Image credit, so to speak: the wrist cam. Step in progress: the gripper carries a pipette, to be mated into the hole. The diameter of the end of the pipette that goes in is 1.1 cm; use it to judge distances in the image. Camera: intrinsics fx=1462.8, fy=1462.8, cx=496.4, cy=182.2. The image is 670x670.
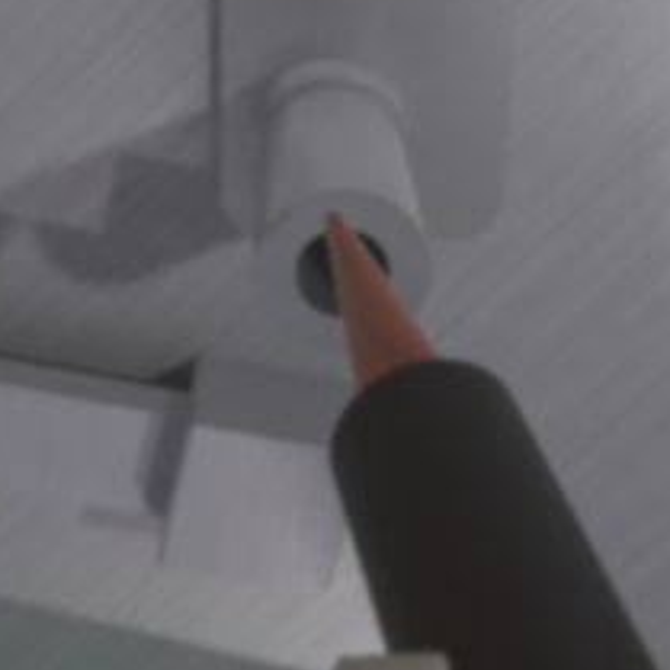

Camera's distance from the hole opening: 19.1 cm
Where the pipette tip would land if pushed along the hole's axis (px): (331, 191)
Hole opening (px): (342, 273)
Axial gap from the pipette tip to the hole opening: 10.0 mm
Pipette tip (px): (333, 218)
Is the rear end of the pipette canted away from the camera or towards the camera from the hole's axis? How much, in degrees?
7° away
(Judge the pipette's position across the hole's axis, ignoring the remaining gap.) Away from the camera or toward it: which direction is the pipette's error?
Toward the camera.
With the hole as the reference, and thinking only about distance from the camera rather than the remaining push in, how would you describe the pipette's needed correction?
Further from the camera
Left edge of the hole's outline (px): (294, 278)
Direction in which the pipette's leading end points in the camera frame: [-0.28, -0.41, 0.87]
